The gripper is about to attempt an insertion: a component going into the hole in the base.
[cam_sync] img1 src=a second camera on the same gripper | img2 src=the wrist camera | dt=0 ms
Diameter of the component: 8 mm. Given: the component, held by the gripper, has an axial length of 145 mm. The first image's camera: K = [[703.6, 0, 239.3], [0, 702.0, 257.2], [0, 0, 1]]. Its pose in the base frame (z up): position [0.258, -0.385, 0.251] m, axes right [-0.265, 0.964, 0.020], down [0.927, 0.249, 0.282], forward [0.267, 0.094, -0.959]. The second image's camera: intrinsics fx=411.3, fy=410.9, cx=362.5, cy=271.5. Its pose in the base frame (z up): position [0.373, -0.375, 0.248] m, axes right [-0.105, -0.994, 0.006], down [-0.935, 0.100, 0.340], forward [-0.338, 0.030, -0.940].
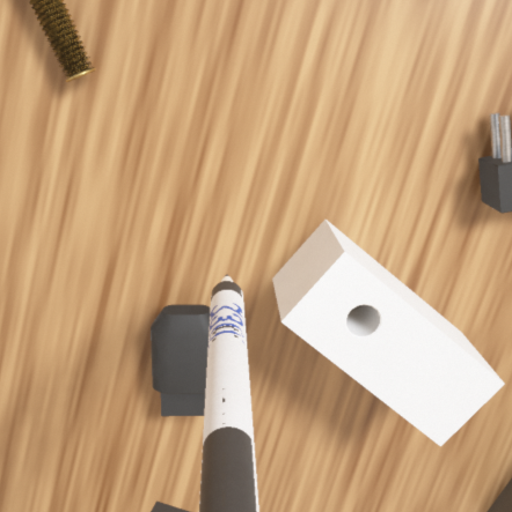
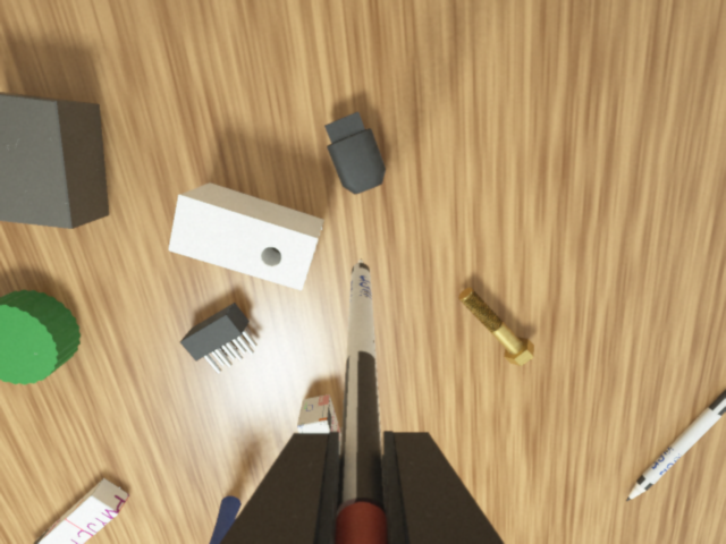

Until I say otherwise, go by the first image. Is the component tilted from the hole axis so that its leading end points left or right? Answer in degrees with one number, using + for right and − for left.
0

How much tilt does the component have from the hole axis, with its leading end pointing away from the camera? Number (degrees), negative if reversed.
0

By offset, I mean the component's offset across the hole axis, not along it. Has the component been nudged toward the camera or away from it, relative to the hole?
Toward it

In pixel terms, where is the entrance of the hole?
(363, 321)

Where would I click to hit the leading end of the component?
(226, 275)

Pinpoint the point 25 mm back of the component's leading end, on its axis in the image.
(227, 307)

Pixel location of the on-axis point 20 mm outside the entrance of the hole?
(378, 349)

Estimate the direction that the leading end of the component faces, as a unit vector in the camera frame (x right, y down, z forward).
[-0.02, -0.28, 0.96]

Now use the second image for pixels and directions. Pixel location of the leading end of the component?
(360, 259)

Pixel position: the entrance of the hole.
(271, 256)

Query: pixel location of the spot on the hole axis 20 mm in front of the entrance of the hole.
(261, 271)

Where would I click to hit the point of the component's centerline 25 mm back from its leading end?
(360, 278)

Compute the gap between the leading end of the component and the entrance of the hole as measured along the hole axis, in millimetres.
4.2

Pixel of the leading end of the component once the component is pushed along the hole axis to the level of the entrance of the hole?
(360, 256)

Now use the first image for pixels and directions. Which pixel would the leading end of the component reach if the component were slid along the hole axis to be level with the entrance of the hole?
(226, 271)
